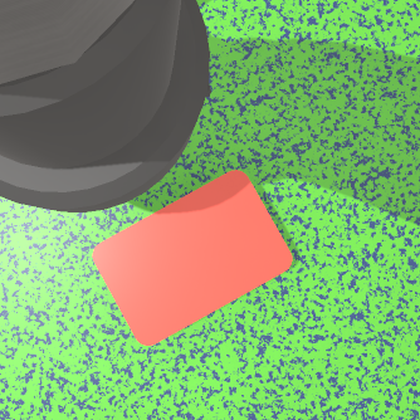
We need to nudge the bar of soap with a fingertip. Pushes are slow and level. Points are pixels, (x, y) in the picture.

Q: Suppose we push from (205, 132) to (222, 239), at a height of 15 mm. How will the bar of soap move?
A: It slides, and turns clockwise by about 30° (seen from above).
